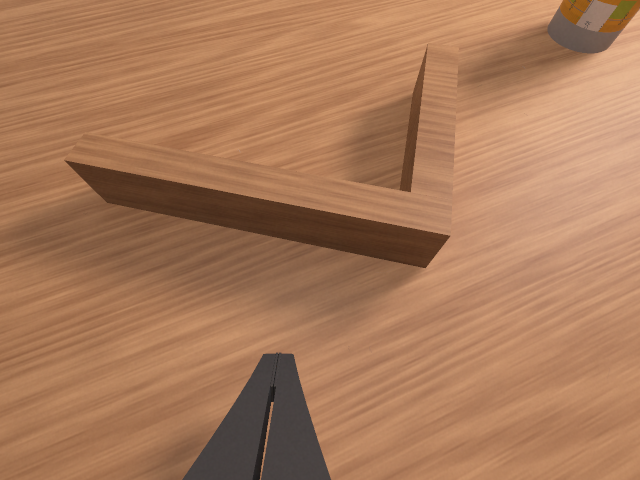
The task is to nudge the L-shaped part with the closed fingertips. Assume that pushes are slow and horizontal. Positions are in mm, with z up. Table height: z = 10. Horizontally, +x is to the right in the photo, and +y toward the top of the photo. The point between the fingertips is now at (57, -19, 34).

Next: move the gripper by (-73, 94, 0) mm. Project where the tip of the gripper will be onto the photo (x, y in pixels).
(140, 155)

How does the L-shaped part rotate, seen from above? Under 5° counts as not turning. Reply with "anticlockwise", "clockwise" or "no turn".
clockwise
